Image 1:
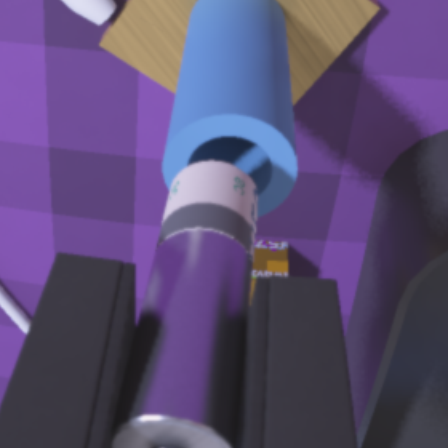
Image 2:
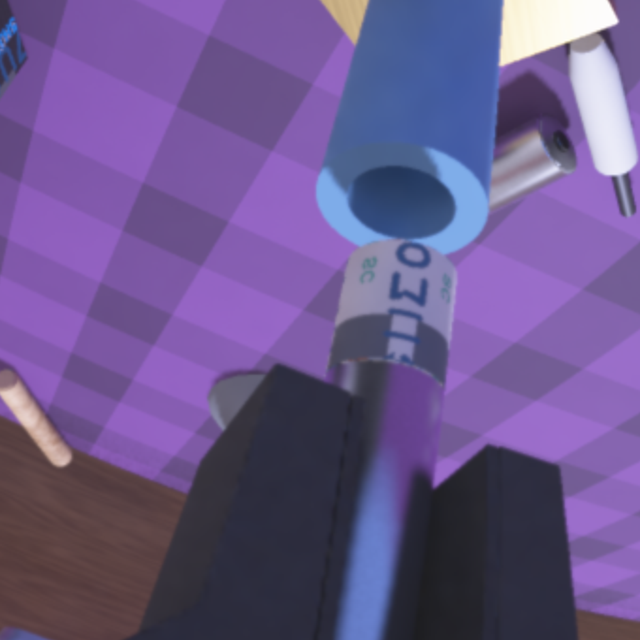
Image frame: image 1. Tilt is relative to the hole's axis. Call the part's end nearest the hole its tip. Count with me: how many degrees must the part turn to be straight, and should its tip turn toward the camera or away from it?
2 degrees, toward the camera.
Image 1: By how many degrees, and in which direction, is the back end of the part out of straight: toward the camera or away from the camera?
2°, toward the camera
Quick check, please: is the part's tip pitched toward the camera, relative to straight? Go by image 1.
No
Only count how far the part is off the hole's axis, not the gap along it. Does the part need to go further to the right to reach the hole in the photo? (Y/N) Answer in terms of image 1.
Y
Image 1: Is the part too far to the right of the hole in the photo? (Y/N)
N
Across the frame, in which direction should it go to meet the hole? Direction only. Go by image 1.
right
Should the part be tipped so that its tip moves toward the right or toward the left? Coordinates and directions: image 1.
Its tip should move toward the left.
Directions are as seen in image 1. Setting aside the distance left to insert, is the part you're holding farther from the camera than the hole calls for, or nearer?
Nearer
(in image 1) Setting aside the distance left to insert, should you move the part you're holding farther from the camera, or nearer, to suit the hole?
Farther
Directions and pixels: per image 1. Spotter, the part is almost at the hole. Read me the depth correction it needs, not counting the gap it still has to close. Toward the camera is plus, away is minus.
-2 mm
